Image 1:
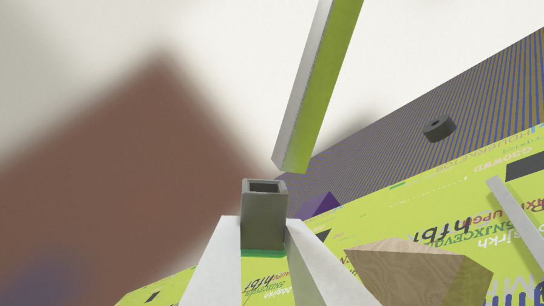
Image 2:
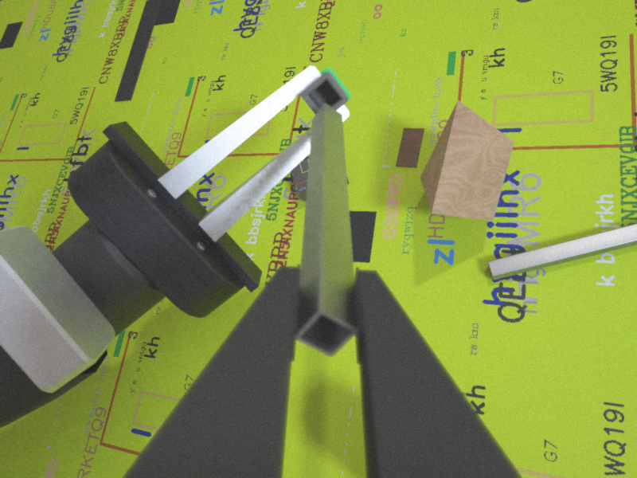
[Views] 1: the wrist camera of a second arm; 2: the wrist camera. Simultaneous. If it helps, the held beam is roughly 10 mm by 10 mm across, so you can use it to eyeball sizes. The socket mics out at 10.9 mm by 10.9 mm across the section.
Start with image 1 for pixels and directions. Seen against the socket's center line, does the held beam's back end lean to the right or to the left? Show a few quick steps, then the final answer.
Tip at [287, 166]
50 mm back along its center line: [334, 20]
If it were straight, that would be at [302, 15]
The difference has a component of 31.3 px to the right
At about 3.21 px/mm, that's 31.3 / 3.21 = 9.8 mm
Its back end leans asin(9.8 / 50) = 11° that way, so its tip points to the left
Final answer: Right
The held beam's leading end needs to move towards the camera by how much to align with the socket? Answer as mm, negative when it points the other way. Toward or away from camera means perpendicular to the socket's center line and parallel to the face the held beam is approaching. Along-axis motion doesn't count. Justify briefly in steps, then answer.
Tip at [287, 166], socket at [264, 186]
Gap along the axis ≈ 9.2 mm
Pushed straight in, it lands at [285, 190]
Its miss has a component of 2.8 px nearer to the camera
Scale that way ≈ 0.94 px/mm
Offset = 2.8 / 0.94 = 3.0 mm
Final answer: -3.0
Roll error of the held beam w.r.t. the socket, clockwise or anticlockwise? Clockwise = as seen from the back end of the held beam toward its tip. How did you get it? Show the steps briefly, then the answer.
Across its tip, its midline runs from [274, 164] to [300, 167]
Matched to the socket, that would run from [274, 162] to [301, 169]
So it's rolled about 16° anticlockwise
Final answer: Anticlockwise
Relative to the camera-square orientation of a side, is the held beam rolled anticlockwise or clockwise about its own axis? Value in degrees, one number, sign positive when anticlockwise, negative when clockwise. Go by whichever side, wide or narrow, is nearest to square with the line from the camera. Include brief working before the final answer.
Across its tip, its midline runs from [274, 164] to [300, 167]
Square to the camera, that would run from [274, 161] to [301, 170]
So it's rolled about 28° anticlockwise
Final answer: 28
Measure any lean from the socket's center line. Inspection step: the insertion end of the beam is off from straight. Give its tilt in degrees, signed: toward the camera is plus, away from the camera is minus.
-5°
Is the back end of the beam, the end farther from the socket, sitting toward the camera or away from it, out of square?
Toward the camera
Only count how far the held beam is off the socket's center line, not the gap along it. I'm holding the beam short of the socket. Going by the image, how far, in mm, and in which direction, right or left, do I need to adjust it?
7.5 mm, left
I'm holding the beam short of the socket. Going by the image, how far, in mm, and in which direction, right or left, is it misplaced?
7.5 mm, right
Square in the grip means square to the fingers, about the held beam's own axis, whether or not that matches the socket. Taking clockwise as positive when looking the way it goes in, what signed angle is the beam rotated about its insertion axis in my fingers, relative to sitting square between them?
32°
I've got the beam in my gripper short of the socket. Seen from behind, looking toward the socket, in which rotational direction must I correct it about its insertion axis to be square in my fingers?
Counter-clockwise
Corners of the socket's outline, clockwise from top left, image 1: [249, 180], [278, 182], [280, 192], [249, 190]
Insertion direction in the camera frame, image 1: [-0.08, 0.96, 0.25]
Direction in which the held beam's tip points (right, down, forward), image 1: [-0.27, 0.90, 0.34]
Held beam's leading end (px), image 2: [327, 117]
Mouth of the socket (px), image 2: [324, 97]
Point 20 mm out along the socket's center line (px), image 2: [322, 101]
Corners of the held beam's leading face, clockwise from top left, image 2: [324, 102], [342, 114], [329, 132], [311, 120]
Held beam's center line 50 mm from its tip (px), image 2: [327, 164]
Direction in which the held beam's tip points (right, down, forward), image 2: [0.02, -0.54, 0.84]
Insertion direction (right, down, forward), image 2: [0.04, -0.34, 0.94]
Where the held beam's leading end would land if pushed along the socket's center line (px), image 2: [327, 115]
